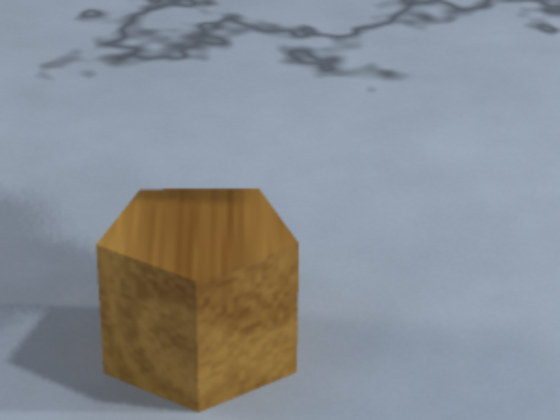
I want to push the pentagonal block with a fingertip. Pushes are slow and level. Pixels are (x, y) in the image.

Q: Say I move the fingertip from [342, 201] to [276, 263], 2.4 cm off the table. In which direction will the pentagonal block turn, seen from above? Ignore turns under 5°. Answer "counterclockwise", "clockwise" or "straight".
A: clockwise
